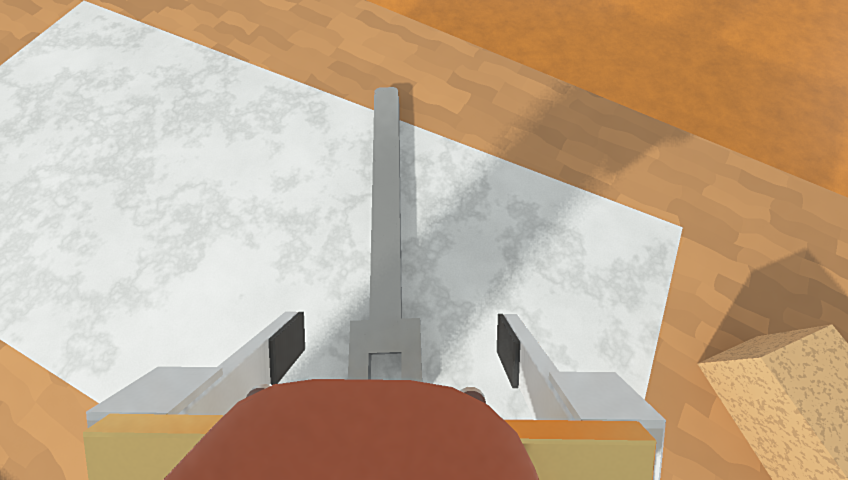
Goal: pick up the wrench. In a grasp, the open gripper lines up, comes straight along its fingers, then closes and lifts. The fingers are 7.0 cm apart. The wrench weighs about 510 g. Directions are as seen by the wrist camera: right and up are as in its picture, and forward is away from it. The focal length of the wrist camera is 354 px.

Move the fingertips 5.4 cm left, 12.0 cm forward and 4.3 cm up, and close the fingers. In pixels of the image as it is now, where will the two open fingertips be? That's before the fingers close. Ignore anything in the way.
(285, 226) and (384, 227)

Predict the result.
A finger hits the wrench on the way in.

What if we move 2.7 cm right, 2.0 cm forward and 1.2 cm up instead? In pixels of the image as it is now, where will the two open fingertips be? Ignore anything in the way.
(385, 290) and (551, 291)

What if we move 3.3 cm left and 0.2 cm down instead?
(214, 336) and (405, 339)

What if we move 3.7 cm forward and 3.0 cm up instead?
(331, 247) and (480, 248)

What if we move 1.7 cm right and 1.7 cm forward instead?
(359, 319) and (528, 321)

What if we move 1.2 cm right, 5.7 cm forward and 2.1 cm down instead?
(363, 342) and (496, 343)

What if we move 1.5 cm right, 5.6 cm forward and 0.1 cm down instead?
(368, 304) and (502, 305)

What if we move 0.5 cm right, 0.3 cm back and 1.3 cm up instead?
(317, 295) and (512, 297)

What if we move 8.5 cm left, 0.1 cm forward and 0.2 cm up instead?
(75, 324) and (263, 326)
